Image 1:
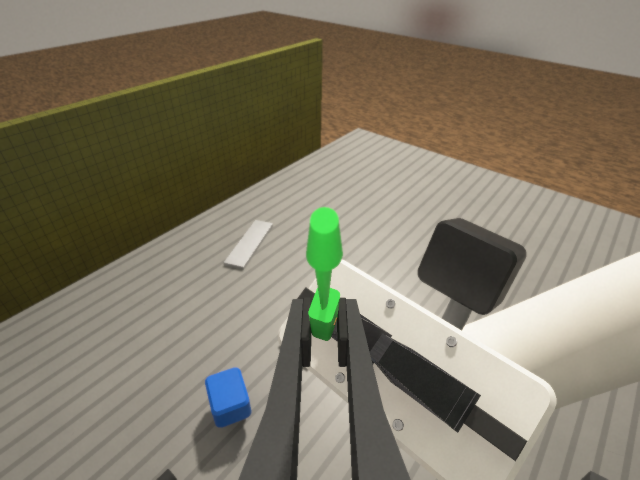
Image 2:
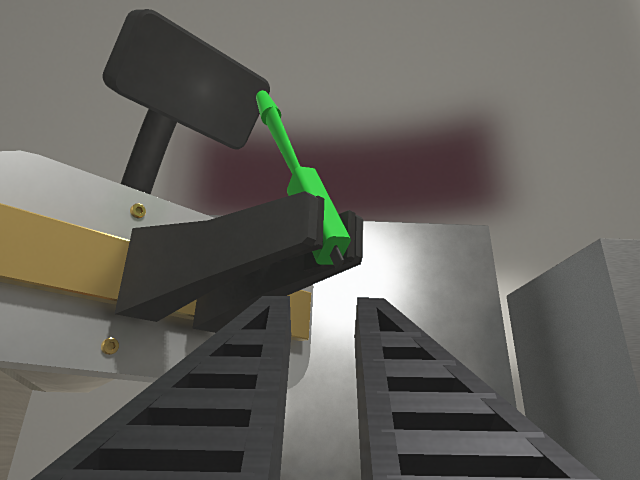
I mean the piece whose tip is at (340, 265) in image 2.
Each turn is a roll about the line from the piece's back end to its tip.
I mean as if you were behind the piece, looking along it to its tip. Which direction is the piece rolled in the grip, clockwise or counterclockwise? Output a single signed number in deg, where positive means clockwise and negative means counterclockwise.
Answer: 19.1

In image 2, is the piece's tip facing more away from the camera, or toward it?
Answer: toward
